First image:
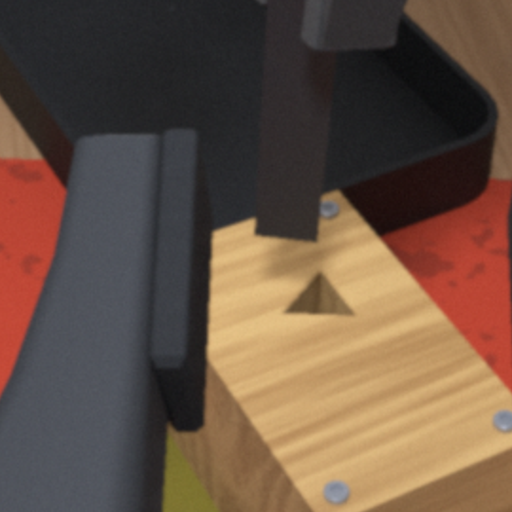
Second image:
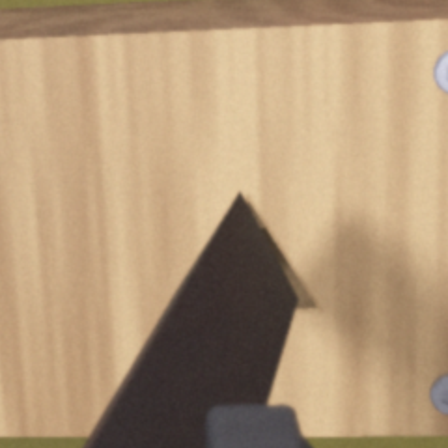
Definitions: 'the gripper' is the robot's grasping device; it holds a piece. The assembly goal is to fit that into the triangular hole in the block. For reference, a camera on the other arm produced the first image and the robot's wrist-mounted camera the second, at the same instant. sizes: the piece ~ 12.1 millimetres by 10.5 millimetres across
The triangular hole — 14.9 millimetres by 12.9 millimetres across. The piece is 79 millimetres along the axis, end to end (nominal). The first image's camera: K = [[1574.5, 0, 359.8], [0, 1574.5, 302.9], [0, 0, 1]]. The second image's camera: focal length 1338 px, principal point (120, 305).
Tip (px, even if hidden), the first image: (287, 228)
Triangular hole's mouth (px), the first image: (320, 298)
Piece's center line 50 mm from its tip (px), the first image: (303, 21)
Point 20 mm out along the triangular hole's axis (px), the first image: (323, 224)
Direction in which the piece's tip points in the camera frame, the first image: [-0.09, 0.66, 0.74]
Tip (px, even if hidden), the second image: (238, 258)
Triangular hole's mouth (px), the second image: (251, 274)
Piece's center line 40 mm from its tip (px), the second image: (164, 413)
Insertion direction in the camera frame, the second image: [0.13, -0.30, 0.94]
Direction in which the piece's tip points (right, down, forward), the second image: [0.21, -0.30, 0.93]
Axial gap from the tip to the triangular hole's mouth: 2.2 cm
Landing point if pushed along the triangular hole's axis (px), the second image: (248, 206)
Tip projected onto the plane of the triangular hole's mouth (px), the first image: (285, 311)
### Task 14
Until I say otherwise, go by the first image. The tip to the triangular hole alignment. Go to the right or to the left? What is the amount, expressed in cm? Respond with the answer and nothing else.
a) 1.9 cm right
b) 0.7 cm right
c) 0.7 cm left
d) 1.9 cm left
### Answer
b
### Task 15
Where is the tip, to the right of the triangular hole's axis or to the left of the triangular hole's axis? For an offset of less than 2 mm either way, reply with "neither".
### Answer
Left
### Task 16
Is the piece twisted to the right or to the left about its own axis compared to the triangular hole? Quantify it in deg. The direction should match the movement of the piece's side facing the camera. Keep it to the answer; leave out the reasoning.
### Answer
Left, 4 deg
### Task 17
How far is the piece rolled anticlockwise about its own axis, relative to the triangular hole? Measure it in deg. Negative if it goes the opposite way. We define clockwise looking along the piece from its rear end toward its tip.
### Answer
-4
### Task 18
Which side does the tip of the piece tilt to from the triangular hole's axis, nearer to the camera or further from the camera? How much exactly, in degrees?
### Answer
Further, 4 deg
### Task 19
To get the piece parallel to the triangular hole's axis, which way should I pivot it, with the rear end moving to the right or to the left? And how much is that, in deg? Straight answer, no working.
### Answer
Left, 2 deg
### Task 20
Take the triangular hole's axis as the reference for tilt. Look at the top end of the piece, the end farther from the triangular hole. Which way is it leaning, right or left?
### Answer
Right
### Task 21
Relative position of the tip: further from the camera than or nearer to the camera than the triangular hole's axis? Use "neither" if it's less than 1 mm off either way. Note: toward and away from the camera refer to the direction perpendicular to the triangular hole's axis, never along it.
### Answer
Nearer
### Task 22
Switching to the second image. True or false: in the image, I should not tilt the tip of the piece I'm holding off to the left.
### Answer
False
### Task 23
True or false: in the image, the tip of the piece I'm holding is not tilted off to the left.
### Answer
True
